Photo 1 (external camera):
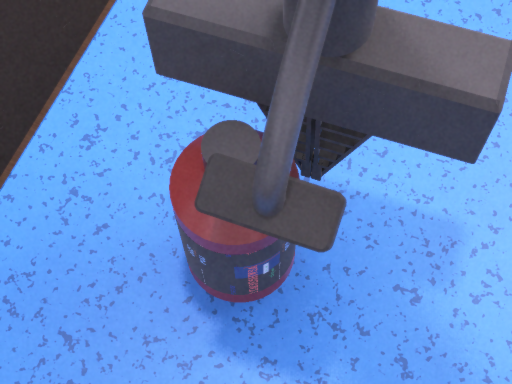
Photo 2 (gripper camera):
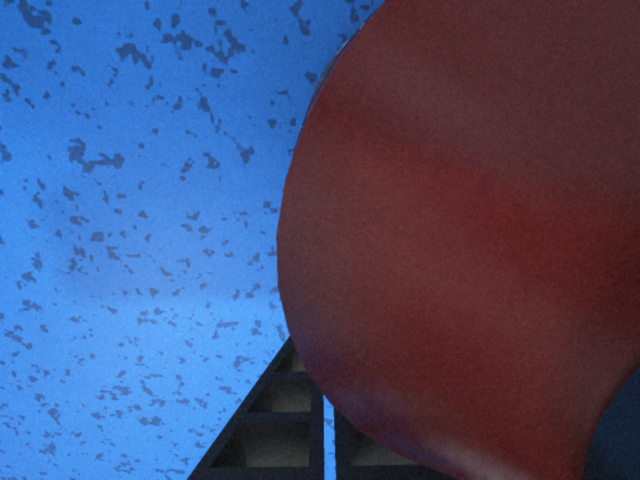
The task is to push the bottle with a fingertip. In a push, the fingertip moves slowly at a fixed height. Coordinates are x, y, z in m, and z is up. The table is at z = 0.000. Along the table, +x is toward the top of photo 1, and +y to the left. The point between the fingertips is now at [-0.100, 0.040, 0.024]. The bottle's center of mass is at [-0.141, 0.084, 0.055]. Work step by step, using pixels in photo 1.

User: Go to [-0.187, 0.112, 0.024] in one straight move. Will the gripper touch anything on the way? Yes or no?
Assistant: Path of the gripper's tip: [311, 173] to [188, 311]
Height above the table: 0.024 m to 0.024 m
After 0.012 m, a finger hits the bottle at [252, 129].
Answer: Yes
